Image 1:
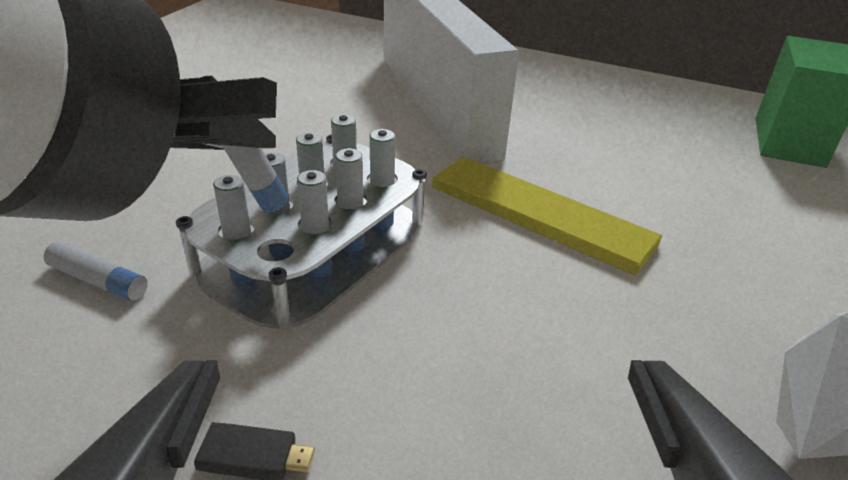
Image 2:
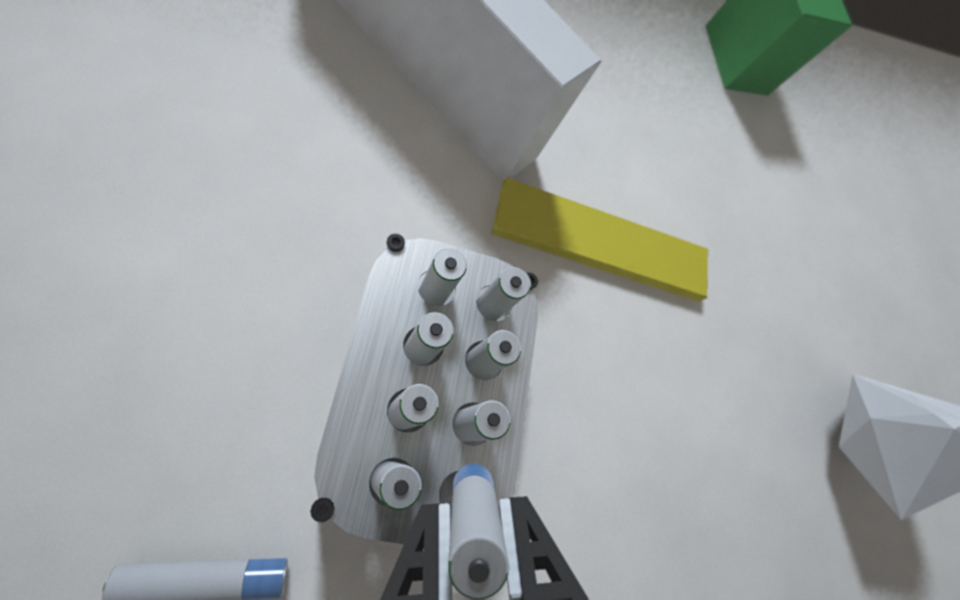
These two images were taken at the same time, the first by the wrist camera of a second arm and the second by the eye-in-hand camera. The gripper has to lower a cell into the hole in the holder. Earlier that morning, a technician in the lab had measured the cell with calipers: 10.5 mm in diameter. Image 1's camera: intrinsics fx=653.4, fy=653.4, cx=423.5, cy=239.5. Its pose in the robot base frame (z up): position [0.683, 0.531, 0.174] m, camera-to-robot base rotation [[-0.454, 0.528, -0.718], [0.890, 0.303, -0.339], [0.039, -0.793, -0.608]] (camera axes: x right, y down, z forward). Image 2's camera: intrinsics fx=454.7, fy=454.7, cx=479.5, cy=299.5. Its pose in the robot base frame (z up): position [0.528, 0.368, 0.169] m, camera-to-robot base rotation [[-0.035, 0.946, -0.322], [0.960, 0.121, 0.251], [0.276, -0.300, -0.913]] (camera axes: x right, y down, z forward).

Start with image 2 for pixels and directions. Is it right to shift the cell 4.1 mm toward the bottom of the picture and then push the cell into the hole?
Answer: Not yet. Swing the cell's back end 13.5 deg right and 13.9 deg toward the top of the picture, pivoting on its tip. Then make that move, and push it straight in.

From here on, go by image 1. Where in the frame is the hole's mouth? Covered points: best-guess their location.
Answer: (275, 249)

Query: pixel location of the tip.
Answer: (275, 202)

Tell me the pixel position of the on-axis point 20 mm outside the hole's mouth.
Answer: (269, 204)

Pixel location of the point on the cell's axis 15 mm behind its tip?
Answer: (255, 170)

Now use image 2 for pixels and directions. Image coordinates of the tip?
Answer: (473, 483)

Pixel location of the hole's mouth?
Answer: (460, 494)

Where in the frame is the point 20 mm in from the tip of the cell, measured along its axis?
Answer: (475, 513)

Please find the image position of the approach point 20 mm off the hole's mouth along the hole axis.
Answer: (478, 501)

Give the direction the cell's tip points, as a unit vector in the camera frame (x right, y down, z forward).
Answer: [-0.04, 0.07, 1.00]

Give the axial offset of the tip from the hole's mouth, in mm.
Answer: 17.9

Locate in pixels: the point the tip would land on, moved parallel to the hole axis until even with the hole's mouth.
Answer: (457, 479)

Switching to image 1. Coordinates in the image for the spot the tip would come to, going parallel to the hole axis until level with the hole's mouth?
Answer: (279, 243)

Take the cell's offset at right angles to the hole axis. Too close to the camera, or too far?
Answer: Too far.

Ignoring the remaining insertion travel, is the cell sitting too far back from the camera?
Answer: Yes.
